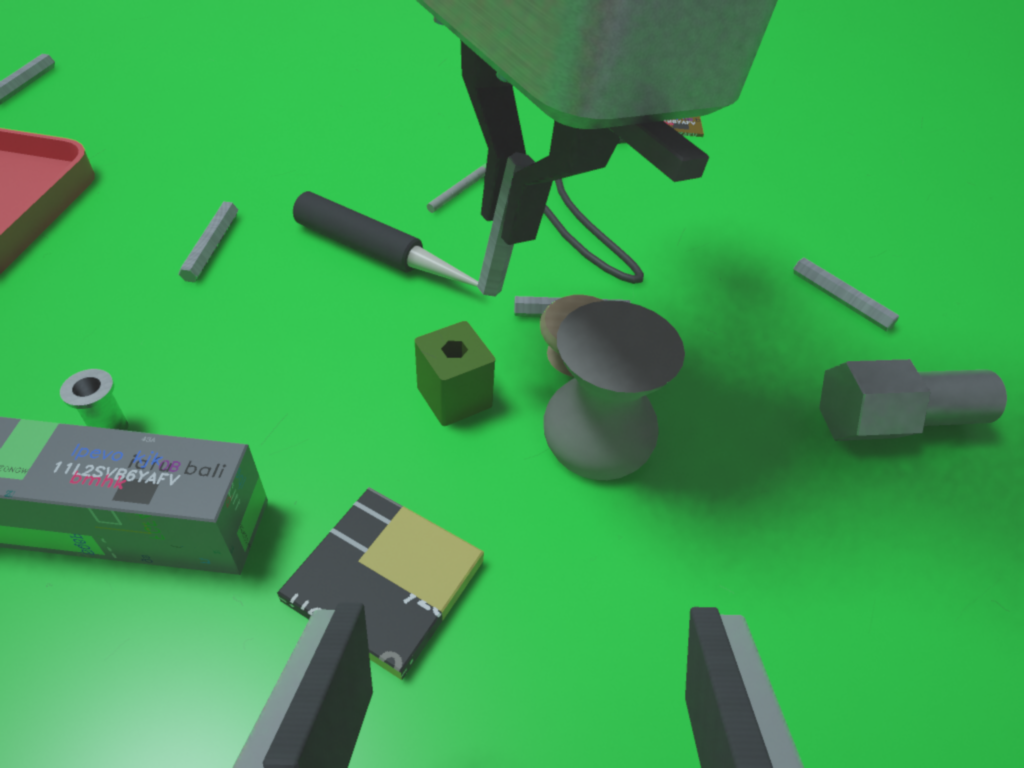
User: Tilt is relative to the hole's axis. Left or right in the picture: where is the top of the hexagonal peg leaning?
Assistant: Right
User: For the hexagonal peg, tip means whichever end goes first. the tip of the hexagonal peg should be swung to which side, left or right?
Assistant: right
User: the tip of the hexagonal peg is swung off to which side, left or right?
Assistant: left
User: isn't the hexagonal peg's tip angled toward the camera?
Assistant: yes
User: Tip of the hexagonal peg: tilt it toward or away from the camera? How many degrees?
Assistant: Away, 3°
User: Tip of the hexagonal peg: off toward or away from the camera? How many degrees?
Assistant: Toward, 3°
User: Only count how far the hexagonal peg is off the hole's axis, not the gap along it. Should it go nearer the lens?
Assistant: Yes
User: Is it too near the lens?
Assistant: No
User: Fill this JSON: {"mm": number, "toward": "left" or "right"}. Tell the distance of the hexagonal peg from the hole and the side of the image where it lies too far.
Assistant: {"mm": 11.7, "toward": "right"}
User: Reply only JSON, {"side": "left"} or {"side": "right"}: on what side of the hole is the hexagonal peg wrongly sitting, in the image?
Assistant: {"side": "right"}
